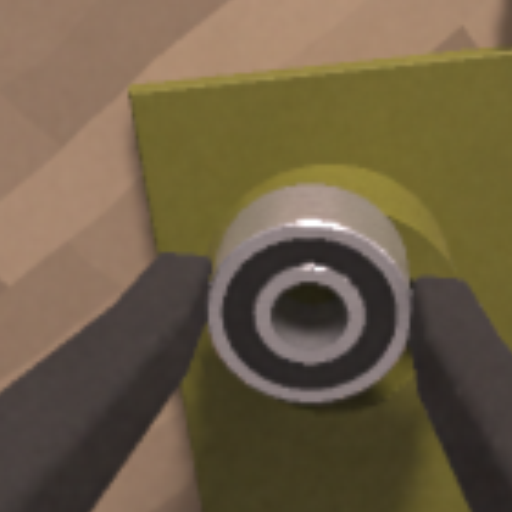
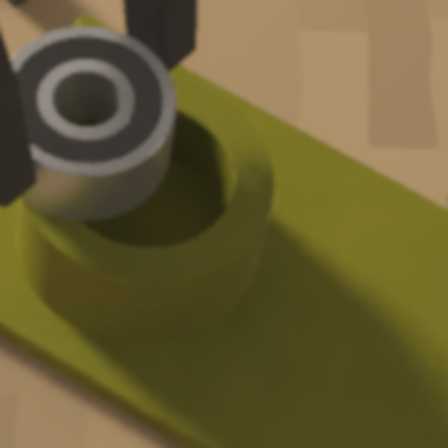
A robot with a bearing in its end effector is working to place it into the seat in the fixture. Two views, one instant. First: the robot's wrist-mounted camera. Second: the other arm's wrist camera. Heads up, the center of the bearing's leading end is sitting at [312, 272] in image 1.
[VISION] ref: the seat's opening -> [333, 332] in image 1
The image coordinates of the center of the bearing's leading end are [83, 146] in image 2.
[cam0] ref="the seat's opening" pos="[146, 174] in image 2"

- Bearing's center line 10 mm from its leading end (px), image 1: [310, 305]
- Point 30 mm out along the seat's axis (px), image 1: [346, 445]
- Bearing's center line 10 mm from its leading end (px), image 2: [85, 110]
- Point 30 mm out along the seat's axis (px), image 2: [162, 47]
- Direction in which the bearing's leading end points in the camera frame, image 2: [-0.02, 0.44, 0.90]
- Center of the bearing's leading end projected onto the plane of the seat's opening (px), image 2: [82, 150]
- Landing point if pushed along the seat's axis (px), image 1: [312, 269]
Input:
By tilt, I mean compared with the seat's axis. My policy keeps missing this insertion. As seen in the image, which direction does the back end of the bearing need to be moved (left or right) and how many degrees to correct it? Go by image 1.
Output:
Right, 3.7 degrees
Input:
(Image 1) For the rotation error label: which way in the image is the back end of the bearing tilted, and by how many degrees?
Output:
Left, 3.7°
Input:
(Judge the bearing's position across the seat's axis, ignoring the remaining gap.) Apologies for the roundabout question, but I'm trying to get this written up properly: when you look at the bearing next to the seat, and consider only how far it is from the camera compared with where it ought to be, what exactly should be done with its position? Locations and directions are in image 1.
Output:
Move it farther from the camera
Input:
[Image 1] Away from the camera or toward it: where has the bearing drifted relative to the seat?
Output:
Toward it
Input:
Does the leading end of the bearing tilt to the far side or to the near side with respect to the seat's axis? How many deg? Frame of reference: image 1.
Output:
Near side, 1.9°
